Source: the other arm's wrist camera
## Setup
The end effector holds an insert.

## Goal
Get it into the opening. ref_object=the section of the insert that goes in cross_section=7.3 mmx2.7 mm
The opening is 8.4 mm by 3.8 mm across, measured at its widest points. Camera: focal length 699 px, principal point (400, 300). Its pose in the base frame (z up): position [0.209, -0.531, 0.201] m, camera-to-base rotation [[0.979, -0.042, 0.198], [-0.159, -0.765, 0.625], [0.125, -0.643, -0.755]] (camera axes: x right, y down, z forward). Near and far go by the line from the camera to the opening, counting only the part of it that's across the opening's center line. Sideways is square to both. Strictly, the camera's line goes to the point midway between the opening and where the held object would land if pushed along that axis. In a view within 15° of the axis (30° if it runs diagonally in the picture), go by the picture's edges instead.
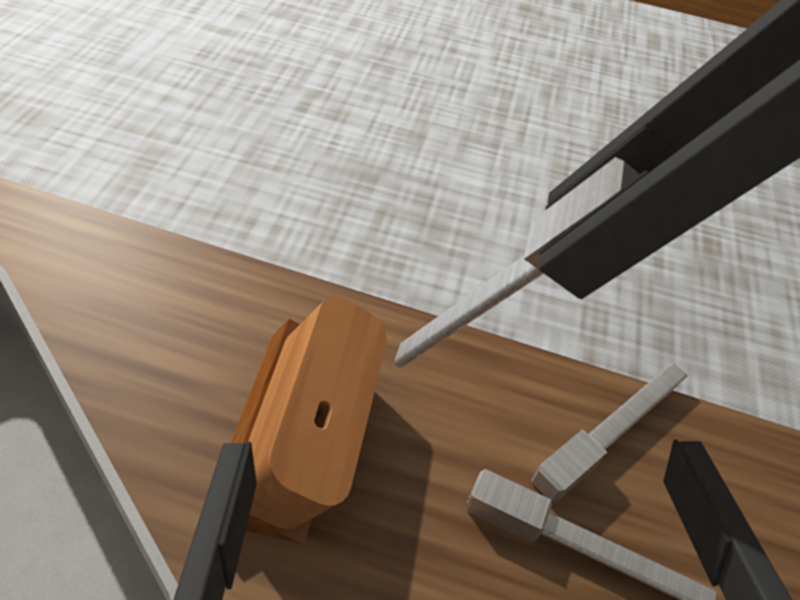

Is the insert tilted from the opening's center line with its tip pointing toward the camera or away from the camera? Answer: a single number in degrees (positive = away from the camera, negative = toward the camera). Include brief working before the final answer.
If it were straight, the insert would be seen about 44° from end-on
It's seen about 40° from end-on
Its tail end leans 44 - 40 = 4° toward the camera, so its tip points away from the camera
=> 4
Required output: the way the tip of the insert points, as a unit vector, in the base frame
[-0.38, 0.23, -0.90]
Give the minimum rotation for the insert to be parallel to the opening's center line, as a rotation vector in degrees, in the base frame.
[-4, 2, 2]
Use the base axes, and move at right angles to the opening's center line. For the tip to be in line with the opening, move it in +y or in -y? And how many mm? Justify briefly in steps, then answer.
Move down in the image ≈ 0.0 mm, along [0.55, -0.74, -0.39]
Move away from the camera ≈ -0.6 mm, along [0.72, 0.65, -0.24]
y: 0.0 × -0.74 + -0.6 × 0.65 = -0.4 mm
=> -y, 0.4 mm
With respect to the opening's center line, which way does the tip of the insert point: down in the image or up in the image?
Up
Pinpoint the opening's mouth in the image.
(323, 414)
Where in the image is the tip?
(401, 355)
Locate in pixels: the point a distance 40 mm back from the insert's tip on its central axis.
(506, 283)
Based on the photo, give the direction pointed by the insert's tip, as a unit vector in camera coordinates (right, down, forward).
[-0.52, 0.42, 0.74]
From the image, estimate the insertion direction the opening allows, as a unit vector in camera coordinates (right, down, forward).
[-0.55, 0.48, 0.68]
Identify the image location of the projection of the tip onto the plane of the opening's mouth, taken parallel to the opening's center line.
(324, 413)
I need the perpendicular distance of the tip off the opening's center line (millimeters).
0.6 mm
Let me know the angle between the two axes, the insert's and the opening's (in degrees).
5°
